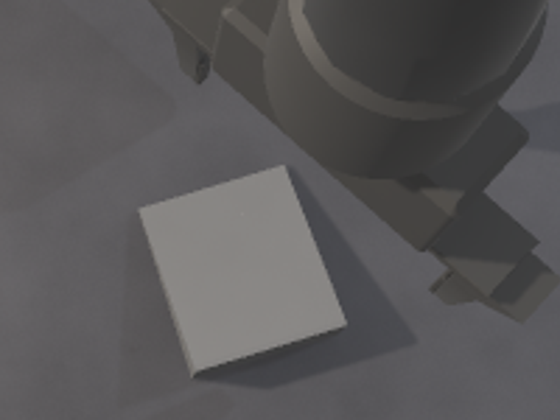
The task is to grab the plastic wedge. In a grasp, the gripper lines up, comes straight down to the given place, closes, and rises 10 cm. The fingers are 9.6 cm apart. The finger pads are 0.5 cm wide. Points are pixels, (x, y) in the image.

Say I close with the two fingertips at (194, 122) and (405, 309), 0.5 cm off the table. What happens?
It slips out of the fingers as they lift.
